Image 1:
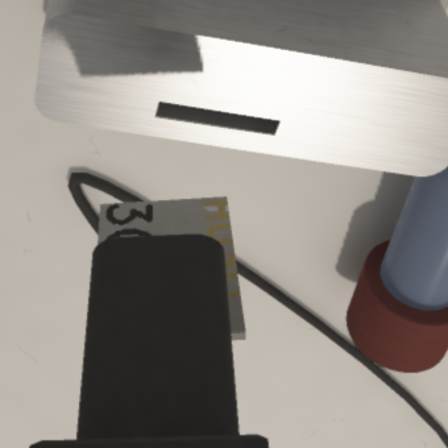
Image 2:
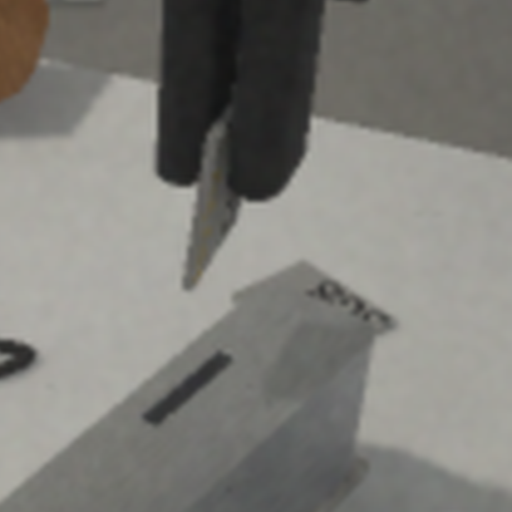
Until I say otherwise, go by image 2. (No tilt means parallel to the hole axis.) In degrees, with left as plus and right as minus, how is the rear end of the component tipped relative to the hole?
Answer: -5°
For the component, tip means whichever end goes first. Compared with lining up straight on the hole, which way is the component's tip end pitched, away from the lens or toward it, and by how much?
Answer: Away from the lens, 3°
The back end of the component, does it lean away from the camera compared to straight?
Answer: No
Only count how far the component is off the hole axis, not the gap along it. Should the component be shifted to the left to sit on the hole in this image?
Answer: Yes
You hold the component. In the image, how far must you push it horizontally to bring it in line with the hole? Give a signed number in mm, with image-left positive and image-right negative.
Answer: +1.9 mm
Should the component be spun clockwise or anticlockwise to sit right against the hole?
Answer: clockwise
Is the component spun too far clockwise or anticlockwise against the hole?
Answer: anticlockwise
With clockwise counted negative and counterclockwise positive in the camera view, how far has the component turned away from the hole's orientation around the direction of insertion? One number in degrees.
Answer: +15°
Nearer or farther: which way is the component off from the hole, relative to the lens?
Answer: Farther
